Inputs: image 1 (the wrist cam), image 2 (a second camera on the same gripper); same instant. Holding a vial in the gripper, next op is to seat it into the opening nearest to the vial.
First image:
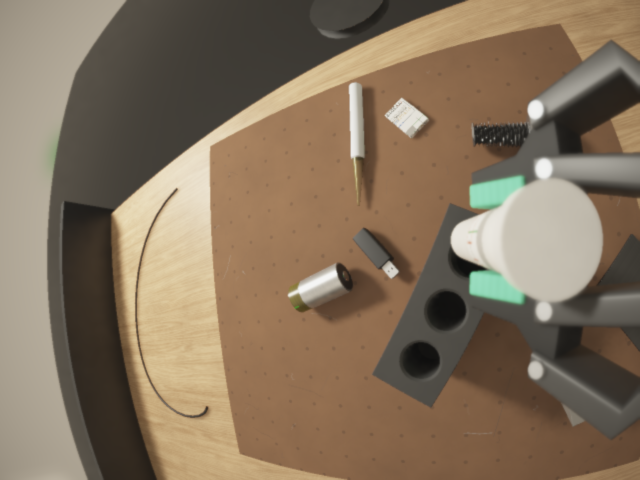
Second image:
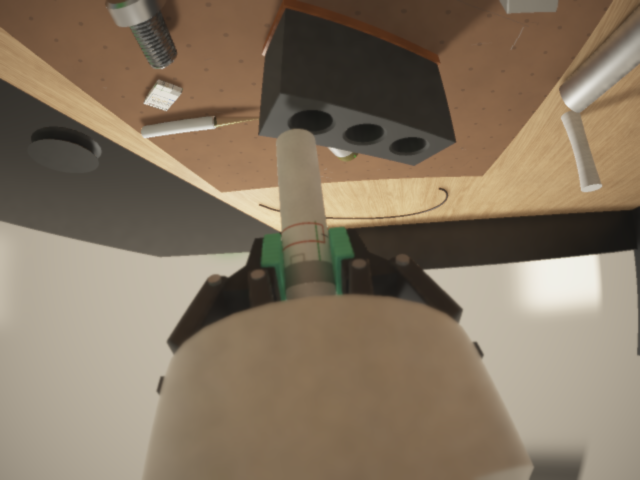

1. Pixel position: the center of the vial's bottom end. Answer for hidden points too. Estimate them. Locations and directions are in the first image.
(469, 240)
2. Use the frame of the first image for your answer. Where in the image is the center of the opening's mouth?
(470, 257)
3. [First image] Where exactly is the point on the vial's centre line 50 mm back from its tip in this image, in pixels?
(493, 240)
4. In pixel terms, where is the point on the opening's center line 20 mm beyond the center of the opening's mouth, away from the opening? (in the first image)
(469, 255)
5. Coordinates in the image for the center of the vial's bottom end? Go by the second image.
(295, 140)
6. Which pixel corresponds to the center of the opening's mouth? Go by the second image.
(311, 123)
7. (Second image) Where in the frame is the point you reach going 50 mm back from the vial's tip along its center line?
(304, 231)
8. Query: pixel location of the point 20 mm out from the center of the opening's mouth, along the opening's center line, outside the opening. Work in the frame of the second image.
(312, 157)
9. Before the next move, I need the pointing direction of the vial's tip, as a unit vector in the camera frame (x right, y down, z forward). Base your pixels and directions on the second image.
[-0.11, -0.92, 0.39]
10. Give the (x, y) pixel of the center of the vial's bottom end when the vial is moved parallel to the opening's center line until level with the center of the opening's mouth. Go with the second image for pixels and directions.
(295, 123)
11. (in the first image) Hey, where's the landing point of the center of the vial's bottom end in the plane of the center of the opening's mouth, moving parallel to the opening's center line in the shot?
(470, 241)
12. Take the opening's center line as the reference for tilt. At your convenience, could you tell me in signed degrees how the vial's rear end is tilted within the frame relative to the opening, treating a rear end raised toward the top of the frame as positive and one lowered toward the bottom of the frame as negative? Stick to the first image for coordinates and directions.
-6°
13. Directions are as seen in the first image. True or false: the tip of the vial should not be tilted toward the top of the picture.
True
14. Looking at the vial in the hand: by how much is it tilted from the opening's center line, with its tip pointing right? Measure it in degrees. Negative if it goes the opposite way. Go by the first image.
-12
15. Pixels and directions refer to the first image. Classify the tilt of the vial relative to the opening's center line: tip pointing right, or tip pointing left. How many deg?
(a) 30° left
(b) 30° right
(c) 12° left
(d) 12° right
c
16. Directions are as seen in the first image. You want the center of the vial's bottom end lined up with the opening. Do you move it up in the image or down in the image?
Down
